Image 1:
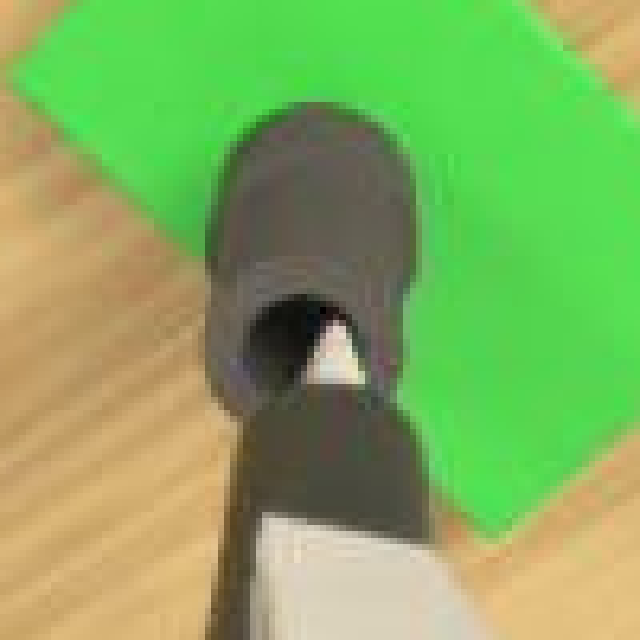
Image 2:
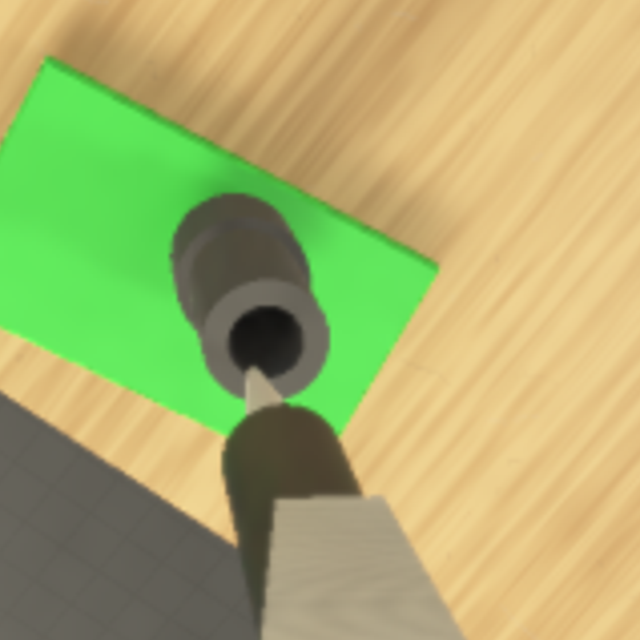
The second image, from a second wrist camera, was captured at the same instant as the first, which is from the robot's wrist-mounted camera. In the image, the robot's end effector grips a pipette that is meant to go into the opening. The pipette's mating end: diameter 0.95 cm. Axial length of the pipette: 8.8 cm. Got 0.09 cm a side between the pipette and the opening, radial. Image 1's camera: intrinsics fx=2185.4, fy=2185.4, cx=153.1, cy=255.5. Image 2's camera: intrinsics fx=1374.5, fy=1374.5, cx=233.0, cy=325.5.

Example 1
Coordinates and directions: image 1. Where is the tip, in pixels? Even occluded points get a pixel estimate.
(335, 333)

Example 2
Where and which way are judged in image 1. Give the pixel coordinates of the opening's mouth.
(302, 352)

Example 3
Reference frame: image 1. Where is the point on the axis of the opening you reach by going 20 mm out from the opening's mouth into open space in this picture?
(295, 433)

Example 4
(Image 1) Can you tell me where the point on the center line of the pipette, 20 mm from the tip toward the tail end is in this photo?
(332, 413)

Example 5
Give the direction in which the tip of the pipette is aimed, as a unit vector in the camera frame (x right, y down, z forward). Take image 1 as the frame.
[0.09, -0.30, 0.95]

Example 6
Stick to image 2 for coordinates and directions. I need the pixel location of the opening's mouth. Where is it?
(266, 342)

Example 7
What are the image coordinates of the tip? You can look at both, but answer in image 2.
(253, 373)

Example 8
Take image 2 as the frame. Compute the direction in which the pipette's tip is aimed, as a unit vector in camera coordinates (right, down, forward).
[-0.09, -0.30, 0.95]

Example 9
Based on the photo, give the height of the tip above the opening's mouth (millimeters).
3.1

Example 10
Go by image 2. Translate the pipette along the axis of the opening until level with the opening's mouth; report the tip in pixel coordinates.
(251, 367)

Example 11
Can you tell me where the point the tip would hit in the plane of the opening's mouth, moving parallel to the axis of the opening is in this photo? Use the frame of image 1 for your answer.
(336, 322)

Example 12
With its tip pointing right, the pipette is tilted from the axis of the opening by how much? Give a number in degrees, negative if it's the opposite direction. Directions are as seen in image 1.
0

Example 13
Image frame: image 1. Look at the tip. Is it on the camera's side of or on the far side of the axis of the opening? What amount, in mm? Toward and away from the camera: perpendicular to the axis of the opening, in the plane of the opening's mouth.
3.2 mm to the camera's side

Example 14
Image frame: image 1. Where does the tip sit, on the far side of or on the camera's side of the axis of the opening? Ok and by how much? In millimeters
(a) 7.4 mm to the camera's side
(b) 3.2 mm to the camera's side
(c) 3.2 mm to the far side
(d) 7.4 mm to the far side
b

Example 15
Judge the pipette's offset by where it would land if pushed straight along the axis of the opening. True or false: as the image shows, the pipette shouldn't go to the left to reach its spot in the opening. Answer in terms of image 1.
False

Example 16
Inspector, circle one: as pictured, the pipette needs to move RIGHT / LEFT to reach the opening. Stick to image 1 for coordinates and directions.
Left

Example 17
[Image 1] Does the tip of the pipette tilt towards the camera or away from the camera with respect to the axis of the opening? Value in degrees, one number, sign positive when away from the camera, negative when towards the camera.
0
